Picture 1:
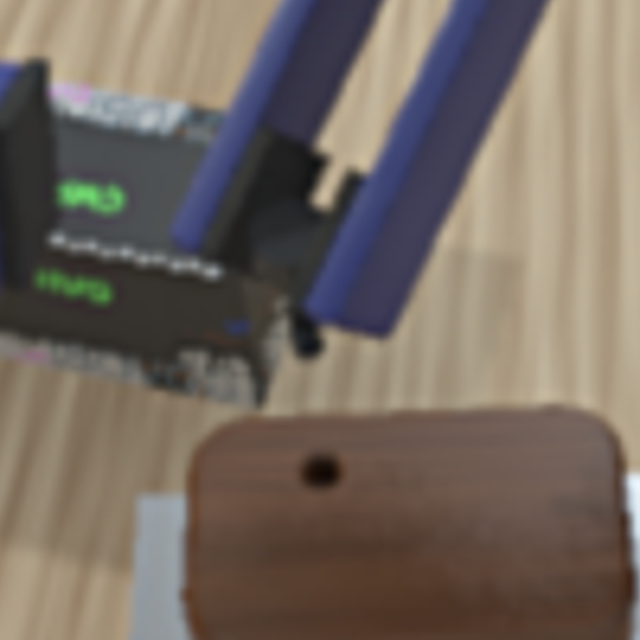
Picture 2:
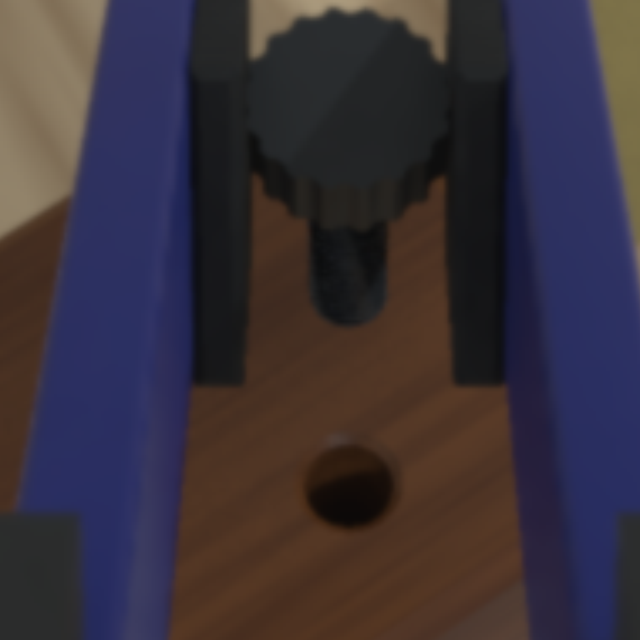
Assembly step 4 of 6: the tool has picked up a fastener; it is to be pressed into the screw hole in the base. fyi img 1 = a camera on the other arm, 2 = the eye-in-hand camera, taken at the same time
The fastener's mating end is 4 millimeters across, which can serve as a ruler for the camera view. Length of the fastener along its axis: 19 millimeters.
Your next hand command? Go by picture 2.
It's lined up and straight, so push it straight in.
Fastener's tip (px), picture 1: [308, 348]
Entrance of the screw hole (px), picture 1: [321, 470]
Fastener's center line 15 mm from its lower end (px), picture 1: [297, 259]
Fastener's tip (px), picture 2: [348, 294]
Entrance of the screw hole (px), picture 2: [348, 482]
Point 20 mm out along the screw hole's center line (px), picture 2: [348, 318]
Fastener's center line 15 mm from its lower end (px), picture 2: [348, 144]
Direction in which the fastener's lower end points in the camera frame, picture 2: [0.00, 0.56, 0.83]
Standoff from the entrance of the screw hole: 0.0231 m
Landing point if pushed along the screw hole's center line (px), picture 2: [348, 486]
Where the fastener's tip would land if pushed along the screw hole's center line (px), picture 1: [322, 469]
